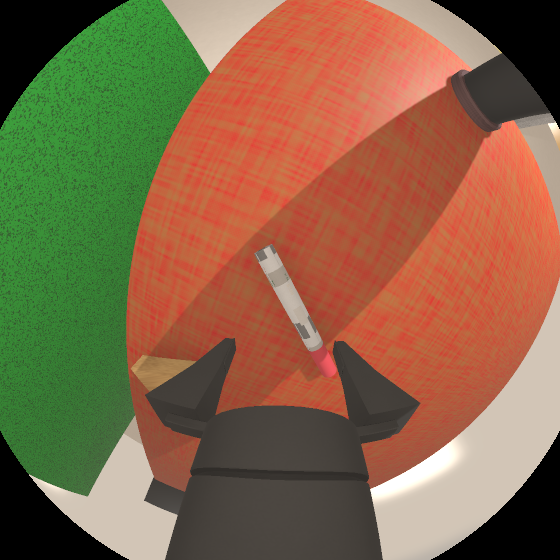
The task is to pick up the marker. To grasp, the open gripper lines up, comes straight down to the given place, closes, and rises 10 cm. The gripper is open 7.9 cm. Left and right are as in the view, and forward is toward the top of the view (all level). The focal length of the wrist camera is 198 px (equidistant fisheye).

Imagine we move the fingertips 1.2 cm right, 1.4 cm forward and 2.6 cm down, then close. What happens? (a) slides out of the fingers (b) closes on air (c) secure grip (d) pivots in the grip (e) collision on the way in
c

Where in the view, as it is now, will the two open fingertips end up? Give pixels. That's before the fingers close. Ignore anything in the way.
(254, 314) and (342, 316)

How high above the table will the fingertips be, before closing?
0.5 cm
